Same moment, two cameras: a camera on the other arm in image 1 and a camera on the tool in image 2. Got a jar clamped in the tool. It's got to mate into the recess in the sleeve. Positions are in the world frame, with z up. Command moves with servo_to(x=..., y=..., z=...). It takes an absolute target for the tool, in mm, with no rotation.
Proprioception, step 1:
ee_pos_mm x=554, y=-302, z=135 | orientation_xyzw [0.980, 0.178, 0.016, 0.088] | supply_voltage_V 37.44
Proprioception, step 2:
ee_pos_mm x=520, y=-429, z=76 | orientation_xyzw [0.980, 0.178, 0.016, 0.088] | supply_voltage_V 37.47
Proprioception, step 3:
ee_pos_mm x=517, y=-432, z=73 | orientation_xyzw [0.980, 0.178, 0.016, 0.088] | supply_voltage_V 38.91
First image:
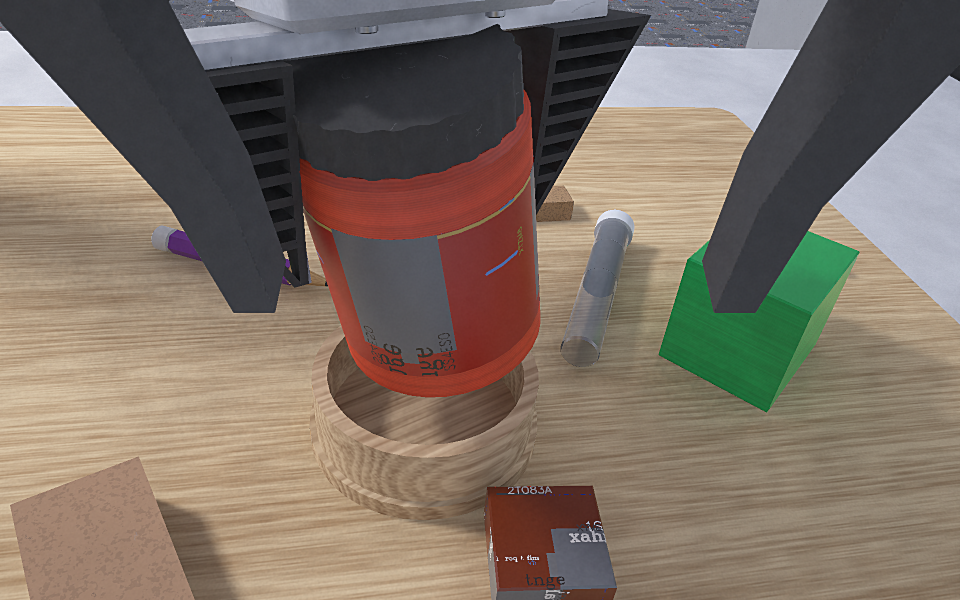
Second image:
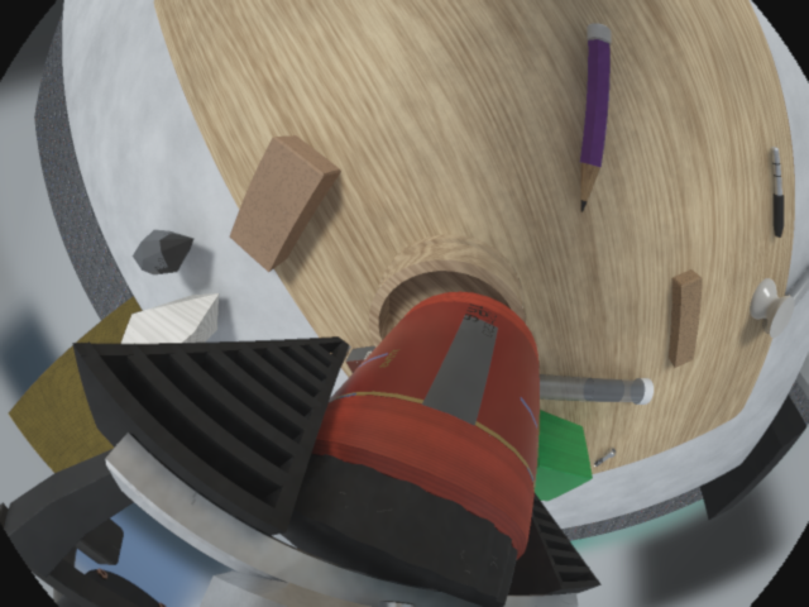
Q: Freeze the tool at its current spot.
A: servo_to(x=517, y=-432, z=73)

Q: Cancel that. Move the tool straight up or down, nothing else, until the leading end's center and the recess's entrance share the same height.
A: servo_to(x=517, y=-432, z=61)

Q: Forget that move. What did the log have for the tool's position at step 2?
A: x=520, y=-429, z=76
